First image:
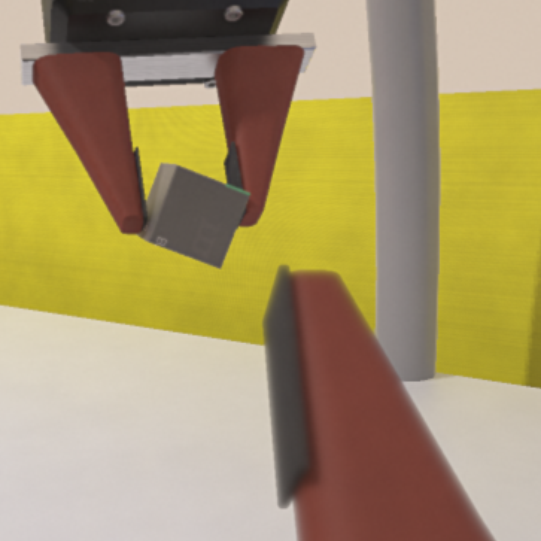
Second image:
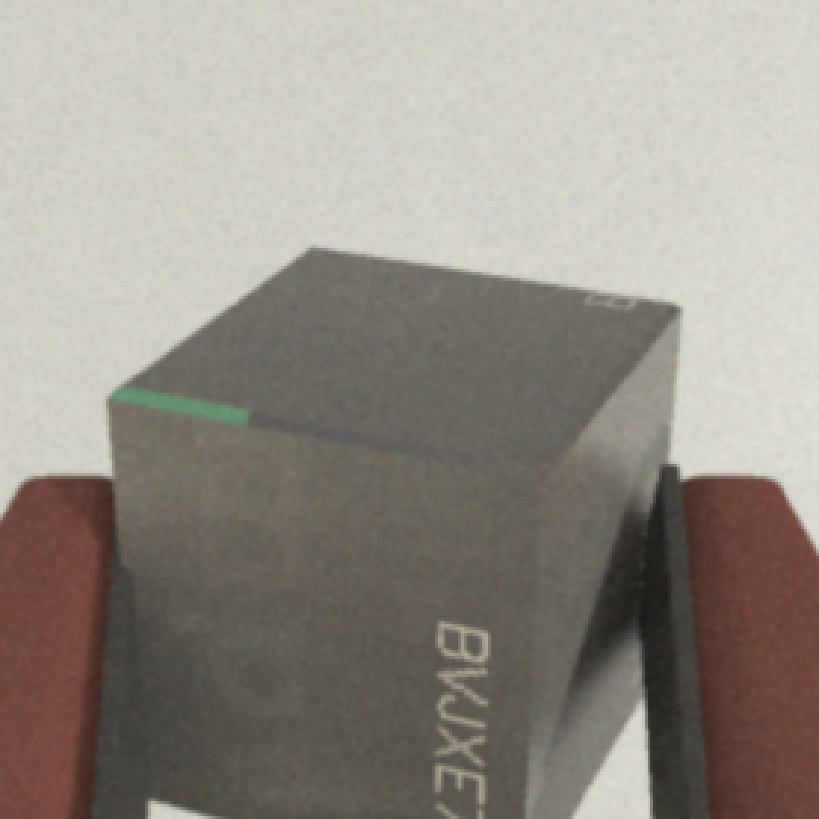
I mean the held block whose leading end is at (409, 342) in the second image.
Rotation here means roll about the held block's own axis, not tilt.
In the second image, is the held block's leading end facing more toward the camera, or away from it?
Toward
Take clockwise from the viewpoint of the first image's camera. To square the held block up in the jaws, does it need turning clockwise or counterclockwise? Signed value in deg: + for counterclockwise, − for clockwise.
+24
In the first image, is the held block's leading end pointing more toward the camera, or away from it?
Toward
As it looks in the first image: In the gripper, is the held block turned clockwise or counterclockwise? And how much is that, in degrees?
24° clockwise
